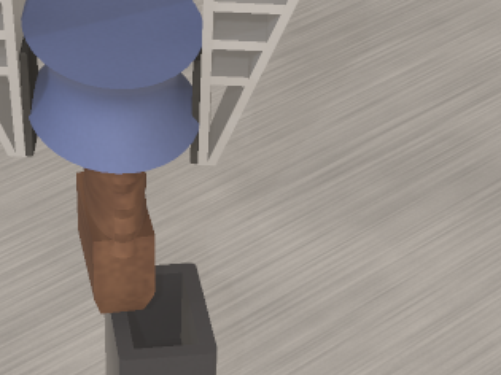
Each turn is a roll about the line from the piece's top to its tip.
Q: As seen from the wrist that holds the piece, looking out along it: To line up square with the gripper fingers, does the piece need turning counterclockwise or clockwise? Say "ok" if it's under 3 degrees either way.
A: Clockwise

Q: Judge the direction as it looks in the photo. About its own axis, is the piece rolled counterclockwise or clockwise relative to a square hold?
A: Counterclockwise

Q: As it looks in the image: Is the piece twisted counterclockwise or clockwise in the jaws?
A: Counterclockwise
